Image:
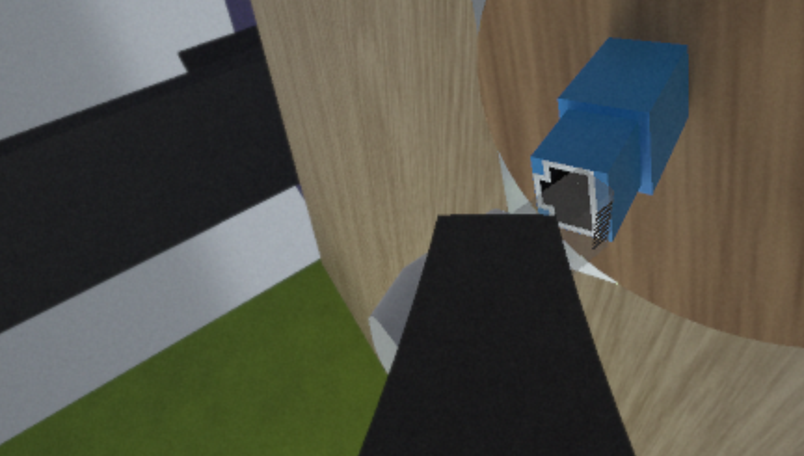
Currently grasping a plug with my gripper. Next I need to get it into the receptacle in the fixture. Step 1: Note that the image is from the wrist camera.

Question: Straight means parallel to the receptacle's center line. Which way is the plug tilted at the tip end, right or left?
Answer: Right
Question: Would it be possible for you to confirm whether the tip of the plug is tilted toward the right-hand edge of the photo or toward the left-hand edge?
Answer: It is tilted toward the right-hand edge.
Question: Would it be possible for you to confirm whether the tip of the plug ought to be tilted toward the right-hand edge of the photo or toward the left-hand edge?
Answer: It ought to be tilted toward the left-hand edge.
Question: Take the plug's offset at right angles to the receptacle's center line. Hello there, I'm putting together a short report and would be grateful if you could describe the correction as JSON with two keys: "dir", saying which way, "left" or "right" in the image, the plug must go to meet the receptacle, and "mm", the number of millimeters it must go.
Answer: {"dir": "left", "mm": 4}
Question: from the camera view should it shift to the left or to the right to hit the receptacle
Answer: to the left
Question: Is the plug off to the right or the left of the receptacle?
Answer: It's off to the right.
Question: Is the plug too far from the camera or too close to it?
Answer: Too close to the camera, by 8 mm.
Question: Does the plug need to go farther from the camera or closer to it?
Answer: Farther from the camera, by 8 mm.
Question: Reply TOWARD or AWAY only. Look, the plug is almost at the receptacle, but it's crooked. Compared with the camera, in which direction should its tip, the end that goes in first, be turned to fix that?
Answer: AWAY
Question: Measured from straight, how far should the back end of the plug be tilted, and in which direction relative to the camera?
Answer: 7°, toward the camera
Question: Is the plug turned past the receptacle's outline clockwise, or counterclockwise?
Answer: clockwise
